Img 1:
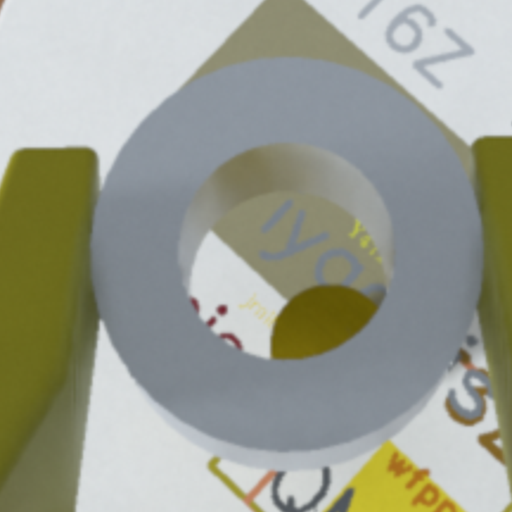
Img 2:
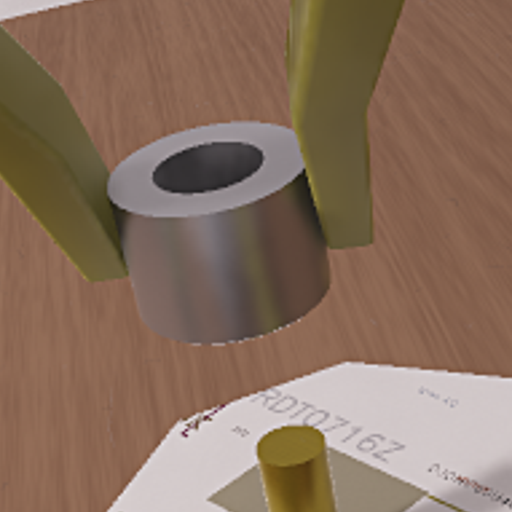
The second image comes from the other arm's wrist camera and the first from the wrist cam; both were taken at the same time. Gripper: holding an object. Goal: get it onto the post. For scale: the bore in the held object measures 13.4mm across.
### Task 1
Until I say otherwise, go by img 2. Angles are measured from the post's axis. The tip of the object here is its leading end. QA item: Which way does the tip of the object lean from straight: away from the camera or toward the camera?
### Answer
The tip leans 2° away from the camera.
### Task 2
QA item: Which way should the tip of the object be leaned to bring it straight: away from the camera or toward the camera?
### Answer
The tip should be leaned 2° toward the camera.
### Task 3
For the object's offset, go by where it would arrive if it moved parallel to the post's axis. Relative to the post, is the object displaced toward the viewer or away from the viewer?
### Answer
Away from the viewer
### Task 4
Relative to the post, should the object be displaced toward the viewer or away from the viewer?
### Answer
Toward the viewer
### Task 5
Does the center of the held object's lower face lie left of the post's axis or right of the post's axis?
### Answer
left
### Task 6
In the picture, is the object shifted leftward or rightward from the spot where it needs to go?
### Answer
It's shifted leftward.
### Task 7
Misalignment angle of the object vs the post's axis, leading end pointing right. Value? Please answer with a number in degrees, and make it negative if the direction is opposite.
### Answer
0
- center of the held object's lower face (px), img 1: (288, 288)
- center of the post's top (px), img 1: (330, 345)
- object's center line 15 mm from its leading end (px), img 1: (287, 255)
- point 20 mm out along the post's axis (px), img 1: (334, 300)
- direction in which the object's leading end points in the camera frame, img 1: [0.01, 0.29, 0.96]
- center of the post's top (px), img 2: (290, 444)
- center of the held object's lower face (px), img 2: (234, 290)
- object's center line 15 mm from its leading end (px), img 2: (211, 184)
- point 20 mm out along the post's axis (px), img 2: (265, 315)
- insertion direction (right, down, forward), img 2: [0.19, 0.78, 0.60]
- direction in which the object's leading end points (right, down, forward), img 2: [0.19, 0.76, 0.62]
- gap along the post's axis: 23.9 mm
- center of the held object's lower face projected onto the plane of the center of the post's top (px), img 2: (266, 446)
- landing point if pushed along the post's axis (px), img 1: (289, 343)
